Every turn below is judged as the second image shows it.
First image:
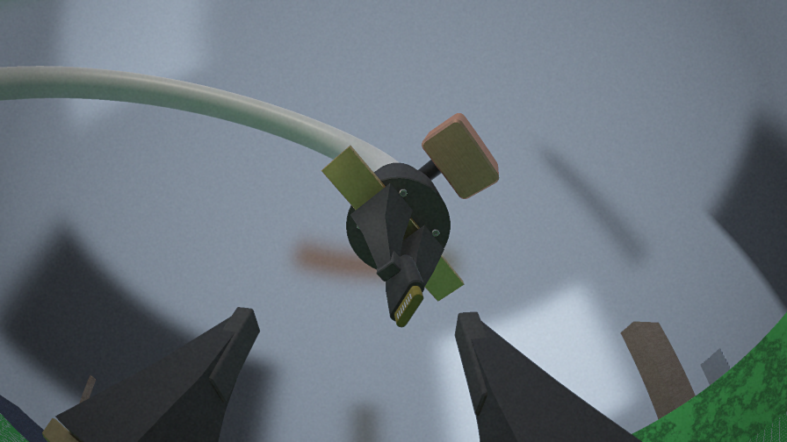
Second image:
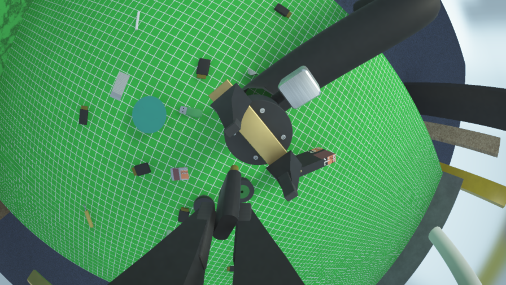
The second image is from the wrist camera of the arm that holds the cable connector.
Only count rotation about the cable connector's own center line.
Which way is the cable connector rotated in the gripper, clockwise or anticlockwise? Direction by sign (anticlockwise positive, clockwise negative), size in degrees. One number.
-22
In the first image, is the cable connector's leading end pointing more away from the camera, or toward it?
Toward
